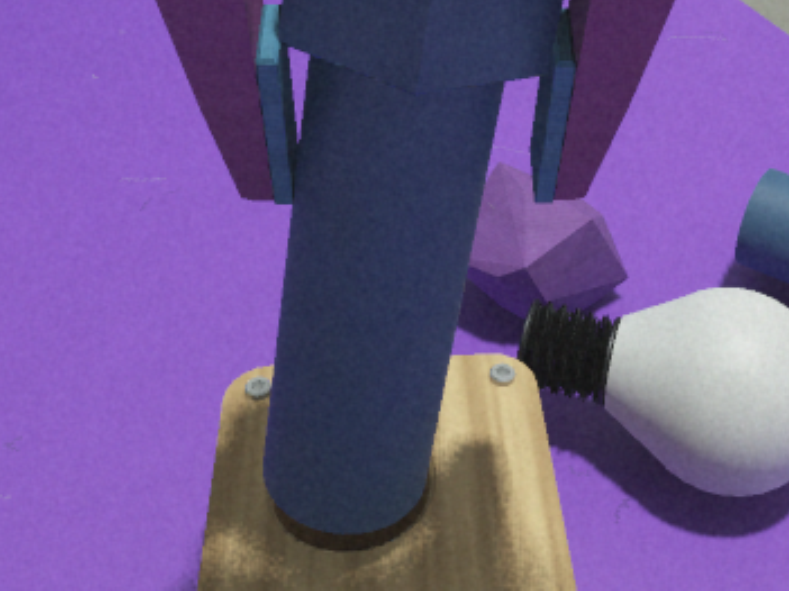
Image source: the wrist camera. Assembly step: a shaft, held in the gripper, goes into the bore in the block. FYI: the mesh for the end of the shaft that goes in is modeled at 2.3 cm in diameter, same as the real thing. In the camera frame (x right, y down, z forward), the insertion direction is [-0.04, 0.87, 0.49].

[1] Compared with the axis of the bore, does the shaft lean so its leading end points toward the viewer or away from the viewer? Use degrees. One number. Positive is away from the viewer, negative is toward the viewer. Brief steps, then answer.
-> If it were straight, the shaft would be seen about 41° from end-on
It's seen about 44° from end-on
Its tail end leans 44 - 41 = 3° away from the viewer, so its leading end points toward the viewer
Final answer: -3
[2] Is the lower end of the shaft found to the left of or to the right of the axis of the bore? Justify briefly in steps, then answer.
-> Leading end at (345, 467), bore at (351, 478)
Gap along the axis ≈ 7.0 mm
Pushed straight in, it lands at (346, 501)
Its miss has a component of 5.2 px to the left
Scale that way ≈ 6.98 px/mm
Offset = 5.2 / 6.98 = 0.7 mm
Final answer: left
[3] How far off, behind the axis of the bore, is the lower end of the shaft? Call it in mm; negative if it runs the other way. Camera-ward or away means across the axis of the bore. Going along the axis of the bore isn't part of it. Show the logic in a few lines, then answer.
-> Leading end at (345, 467), bore at (351, 478)
Gap along the axis ≈ 7.0 mm
Pushed straight in, it lands at (346, 501)
Its miss has a component of 22.3 px toward the viewer
Scale that way ≈ 5.64 px/mm
Offset = 22.3 / 5.64 = 4.0 mm
Final answer: -4.0
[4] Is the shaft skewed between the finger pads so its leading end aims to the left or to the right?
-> left
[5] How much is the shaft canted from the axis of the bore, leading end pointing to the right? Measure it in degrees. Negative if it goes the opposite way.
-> -8
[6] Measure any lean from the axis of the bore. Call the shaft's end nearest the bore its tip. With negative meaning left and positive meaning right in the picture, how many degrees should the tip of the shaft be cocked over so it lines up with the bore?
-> 8°
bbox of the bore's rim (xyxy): [270, 417, 430, 547]
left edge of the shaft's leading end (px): (262, 466)
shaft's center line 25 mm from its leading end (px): (367, 326)
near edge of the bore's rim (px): (354, 546)
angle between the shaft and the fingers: 23°
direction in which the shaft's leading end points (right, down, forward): [-0.17, 0.89, 0.42]
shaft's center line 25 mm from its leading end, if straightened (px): (339, 333)
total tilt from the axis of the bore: 9°
